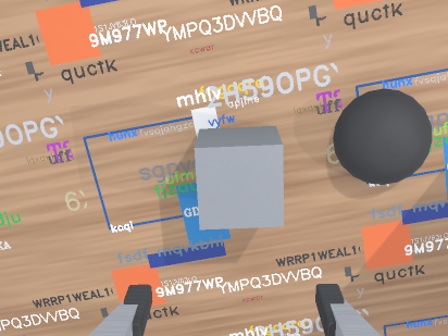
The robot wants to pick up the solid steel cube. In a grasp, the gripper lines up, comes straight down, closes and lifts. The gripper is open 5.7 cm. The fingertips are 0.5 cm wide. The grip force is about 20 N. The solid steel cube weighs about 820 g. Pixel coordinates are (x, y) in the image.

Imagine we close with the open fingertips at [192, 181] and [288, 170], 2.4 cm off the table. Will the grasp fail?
No.
